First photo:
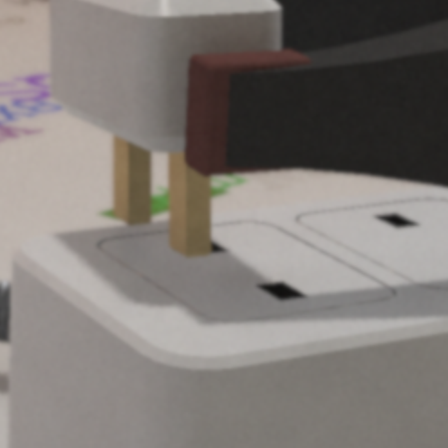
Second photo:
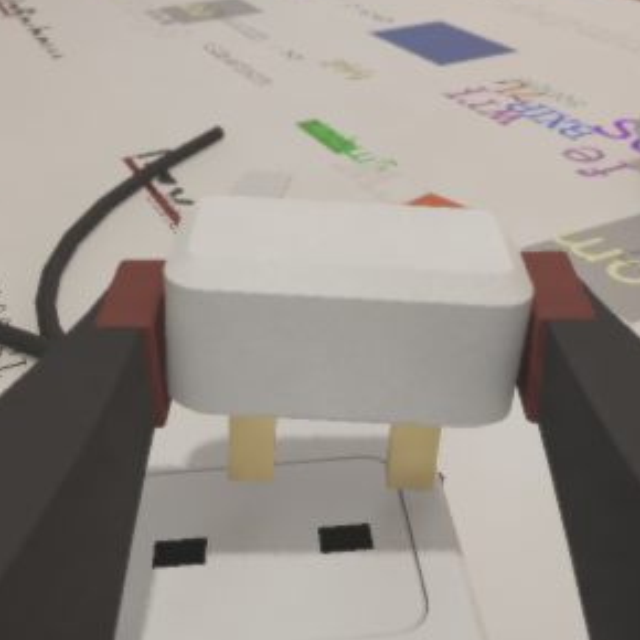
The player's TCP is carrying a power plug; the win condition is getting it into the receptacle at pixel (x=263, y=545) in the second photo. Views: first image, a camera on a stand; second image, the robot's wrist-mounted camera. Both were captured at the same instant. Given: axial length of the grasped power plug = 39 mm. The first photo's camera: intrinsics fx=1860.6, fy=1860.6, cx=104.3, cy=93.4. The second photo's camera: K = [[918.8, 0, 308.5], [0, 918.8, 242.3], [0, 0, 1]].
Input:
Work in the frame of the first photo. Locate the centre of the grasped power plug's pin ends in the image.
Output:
(160, 236)
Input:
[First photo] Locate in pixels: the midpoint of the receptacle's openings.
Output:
(241, 267)
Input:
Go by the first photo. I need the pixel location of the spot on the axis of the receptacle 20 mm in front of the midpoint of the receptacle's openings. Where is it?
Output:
(248, 137)
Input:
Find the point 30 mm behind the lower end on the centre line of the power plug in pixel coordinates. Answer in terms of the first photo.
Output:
(159, 39)
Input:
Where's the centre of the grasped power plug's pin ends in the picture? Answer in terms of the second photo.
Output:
(329, 478)
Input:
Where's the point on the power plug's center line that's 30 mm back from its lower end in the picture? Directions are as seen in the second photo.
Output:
(344, 293)
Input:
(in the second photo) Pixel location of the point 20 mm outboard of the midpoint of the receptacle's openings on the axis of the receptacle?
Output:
(253, 426)
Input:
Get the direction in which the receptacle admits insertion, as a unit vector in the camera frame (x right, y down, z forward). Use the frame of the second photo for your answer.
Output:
[0.03, 0.88, 0.47]
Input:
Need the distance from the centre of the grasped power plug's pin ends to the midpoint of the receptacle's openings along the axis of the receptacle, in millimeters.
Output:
3 mm
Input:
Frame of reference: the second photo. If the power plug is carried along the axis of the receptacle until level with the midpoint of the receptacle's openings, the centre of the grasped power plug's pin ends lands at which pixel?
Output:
(330, 493)
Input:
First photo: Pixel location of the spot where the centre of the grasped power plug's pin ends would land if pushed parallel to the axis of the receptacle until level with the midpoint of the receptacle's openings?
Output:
(159, 254)
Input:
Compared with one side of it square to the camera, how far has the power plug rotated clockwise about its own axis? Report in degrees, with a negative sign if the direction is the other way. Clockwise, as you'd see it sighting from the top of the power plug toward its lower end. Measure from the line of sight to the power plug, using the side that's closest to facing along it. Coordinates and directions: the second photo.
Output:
-3.1
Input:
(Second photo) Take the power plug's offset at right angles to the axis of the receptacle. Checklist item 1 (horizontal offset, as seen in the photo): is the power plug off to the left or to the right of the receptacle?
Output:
Right
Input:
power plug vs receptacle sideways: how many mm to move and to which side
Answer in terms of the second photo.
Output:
10 mm, left
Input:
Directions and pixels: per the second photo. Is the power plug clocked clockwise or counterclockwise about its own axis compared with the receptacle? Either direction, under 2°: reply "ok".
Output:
Clockwise
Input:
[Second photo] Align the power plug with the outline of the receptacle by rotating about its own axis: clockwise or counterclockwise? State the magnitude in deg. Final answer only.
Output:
Counterclockwise, 5.9°
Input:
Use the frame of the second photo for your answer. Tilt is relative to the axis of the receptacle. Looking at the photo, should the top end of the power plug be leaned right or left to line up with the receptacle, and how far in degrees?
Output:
Left, 4.9°
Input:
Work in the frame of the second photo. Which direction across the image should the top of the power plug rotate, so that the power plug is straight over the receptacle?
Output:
Left
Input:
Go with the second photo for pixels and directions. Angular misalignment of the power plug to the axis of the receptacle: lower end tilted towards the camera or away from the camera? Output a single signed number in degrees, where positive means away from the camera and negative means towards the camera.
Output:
-0.3
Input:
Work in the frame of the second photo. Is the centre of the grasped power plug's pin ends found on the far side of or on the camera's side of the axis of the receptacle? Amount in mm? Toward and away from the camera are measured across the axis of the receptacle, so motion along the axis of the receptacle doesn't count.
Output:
Far side, 9 mm
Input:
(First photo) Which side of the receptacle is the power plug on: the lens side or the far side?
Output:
the far side
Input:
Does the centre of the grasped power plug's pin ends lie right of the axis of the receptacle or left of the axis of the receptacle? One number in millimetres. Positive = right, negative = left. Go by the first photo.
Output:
-12
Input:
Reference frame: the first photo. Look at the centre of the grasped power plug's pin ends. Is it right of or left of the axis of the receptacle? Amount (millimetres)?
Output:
Left, 12 mm
